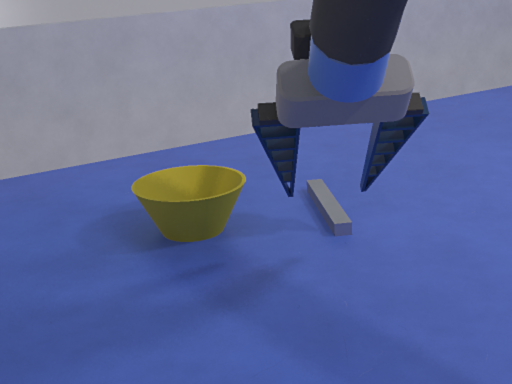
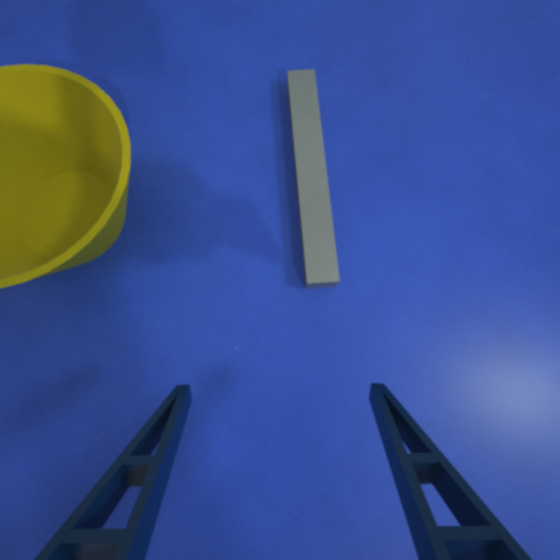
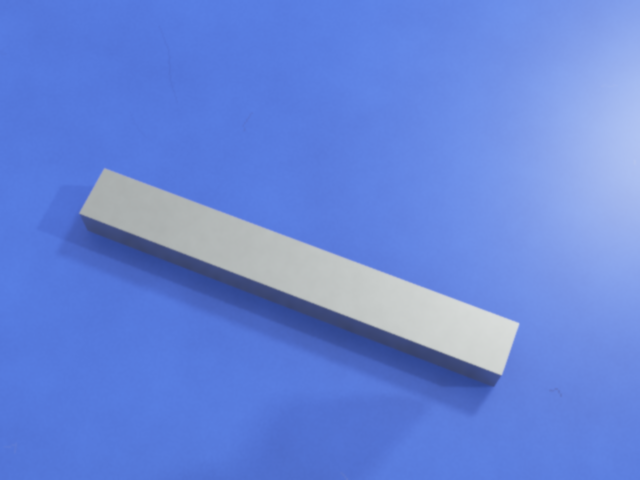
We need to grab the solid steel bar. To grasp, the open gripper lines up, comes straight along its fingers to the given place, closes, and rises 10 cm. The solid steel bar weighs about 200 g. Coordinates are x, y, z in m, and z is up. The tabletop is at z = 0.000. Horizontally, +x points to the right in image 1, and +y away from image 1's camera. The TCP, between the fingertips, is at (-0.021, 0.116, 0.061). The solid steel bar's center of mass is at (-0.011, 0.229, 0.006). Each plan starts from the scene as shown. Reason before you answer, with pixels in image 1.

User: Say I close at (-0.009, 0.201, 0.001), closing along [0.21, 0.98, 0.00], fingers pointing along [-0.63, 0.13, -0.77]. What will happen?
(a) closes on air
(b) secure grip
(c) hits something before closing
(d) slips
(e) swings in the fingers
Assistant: Open fingertips: (329, 231) and (335, 210)
Their height above the table: 0.001 m
Way in: a finger hits the solid steel bar at (343, 221).
Answer: c

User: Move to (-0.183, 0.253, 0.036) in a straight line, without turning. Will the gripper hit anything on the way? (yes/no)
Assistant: Path of the gripper's tip: (326, 191) to (154, 178)
Height above the table: 0.061 m to 0.036 m
After 0.127 m, a finger hits the bowl at (245, 177).
Answer: yes

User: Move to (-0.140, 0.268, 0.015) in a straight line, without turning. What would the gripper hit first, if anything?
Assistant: Path of the gripper's tip: (326, 191) to (199, 191)
Height above the table: 0.061 m to 0.015 m
After 0.073 m, a finger hits the bowl at (236, 189).
Answer: The bowl

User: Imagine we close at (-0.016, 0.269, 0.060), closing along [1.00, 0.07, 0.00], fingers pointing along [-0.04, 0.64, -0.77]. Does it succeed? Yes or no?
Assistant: Open fingertips: (291, 144) and (345, 140)
Their height above the table: 0.060 m
Way in: clear.
Between the pads: nothing. They close 0.071 m to the side of it.
Answer: No

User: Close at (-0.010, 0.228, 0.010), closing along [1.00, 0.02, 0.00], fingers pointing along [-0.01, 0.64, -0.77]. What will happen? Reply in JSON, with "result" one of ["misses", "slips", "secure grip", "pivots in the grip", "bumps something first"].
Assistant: Open fingertips: (300, 204) and (356, 200)
Their height above the table: 0.010 m
Way in: clear.
The fingers overlap it by 0.006 m from their tips.
Width at the pads: 0.016 m
Once gripped, the pads press on it about 5° from head-on.
Weight: about 200 g
Center of mass: (327, 205)
The pads can hold that.
Answer: {"result": "secure grip"}

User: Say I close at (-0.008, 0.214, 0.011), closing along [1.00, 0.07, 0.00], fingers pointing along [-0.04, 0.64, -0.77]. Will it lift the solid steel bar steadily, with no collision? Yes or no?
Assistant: Open fingertips: (303, 207) and (360, 203)
Their height above the table: 0.011 m
Way in: clear.
The fingers overlap it by 0.004 m from their tips.
Width at the pads: 0.016 m
Once gripped, the pads press on it about 5° from head-on.
Weight: about 200 g
Center of mass: (327, 205)
The pads can hold that.
Answer: Yes
